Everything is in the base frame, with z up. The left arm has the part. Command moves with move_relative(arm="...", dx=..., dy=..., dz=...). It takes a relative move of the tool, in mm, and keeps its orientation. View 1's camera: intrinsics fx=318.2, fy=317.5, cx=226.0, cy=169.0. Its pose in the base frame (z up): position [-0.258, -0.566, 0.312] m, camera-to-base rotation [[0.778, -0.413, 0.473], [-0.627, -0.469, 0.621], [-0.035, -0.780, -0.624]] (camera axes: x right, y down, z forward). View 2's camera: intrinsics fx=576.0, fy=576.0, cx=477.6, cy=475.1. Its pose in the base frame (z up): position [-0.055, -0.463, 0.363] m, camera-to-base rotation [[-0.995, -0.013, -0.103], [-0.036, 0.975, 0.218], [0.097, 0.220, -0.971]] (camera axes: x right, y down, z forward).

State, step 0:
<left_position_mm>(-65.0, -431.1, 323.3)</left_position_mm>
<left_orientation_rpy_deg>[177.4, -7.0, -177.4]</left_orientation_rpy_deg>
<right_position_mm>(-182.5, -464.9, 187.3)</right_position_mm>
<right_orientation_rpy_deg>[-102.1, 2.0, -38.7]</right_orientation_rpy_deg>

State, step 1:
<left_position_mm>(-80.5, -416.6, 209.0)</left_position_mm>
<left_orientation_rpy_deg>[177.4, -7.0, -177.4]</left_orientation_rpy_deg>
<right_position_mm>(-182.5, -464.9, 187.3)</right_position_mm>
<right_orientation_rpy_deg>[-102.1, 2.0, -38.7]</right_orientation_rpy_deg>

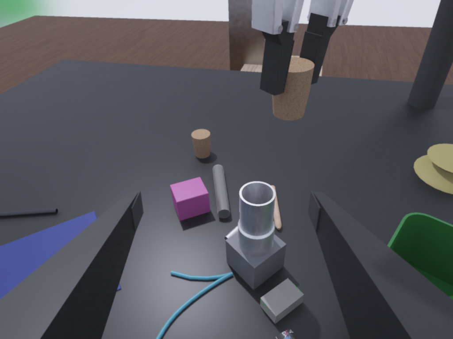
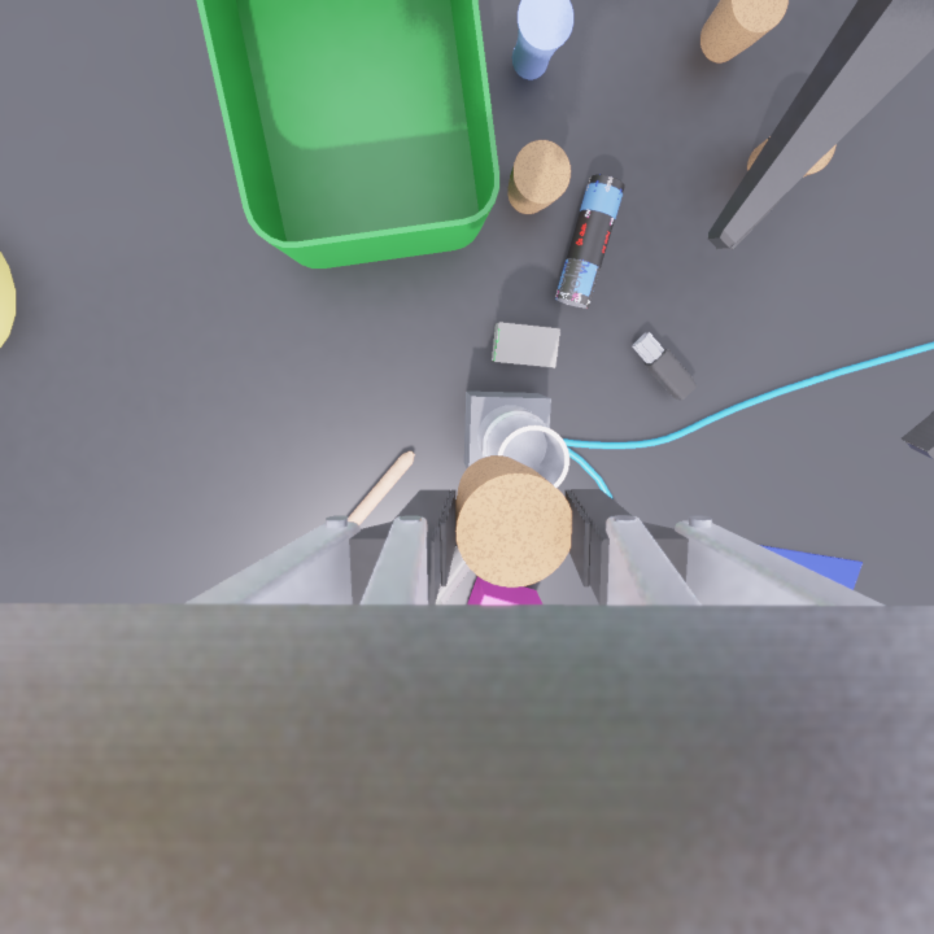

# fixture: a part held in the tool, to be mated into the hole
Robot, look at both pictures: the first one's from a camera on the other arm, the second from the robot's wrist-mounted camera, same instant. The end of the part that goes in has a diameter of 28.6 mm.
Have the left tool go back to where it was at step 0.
move_relative(arm="left", dx=15.5, dy=-14.5, dz=114.3)
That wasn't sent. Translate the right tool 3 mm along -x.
move_relative(arm="right", dx=-3.0, dy=0.0, dz=0.0)
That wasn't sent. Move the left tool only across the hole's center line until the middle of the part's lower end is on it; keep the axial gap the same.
move_relative(arm="left", dx=-27.0, dy=4.6, dz=0.0)
